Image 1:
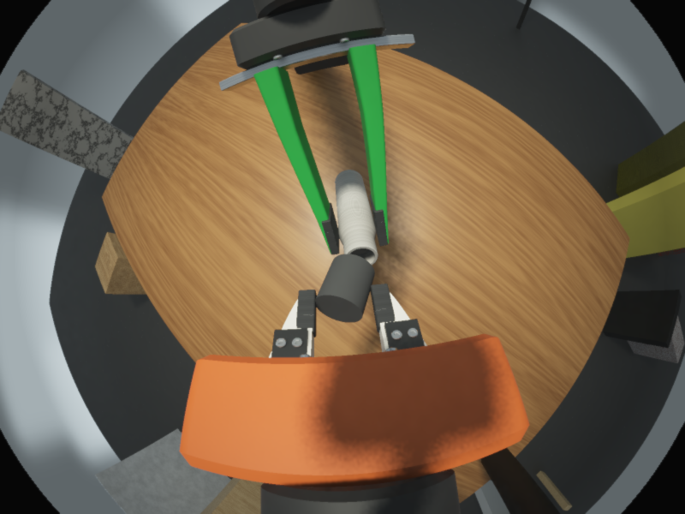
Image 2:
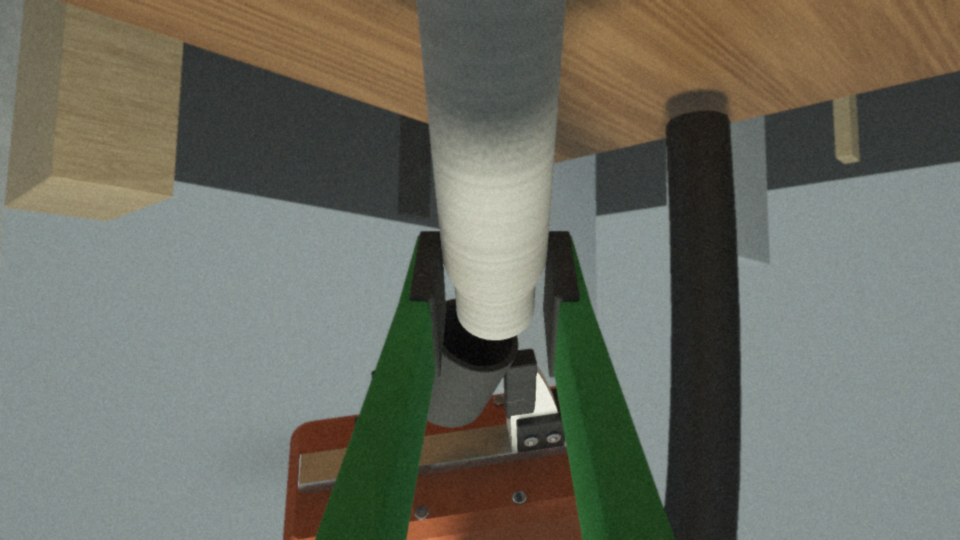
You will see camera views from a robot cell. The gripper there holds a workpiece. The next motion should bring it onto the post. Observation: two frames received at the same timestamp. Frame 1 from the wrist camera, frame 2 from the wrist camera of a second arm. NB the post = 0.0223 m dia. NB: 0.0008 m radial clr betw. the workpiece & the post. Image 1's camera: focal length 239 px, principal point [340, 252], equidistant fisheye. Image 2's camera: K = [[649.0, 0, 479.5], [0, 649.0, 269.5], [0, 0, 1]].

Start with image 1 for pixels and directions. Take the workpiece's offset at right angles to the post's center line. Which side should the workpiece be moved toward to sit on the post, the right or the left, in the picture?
right
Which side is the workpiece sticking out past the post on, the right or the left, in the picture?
left
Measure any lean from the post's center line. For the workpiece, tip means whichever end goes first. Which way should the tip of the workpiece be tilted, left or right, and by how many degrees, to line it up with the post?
Left, 21 degrees
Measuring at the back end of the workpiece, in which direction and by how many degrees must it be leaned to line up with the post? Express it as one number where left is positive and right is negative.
-21°
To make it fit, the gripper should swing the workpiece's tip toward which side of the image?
Left
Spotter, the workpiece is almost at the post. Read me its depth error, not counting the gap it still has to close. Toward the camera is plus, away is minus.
+1.0 mm
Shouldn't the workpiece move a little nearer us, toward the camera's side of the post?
No
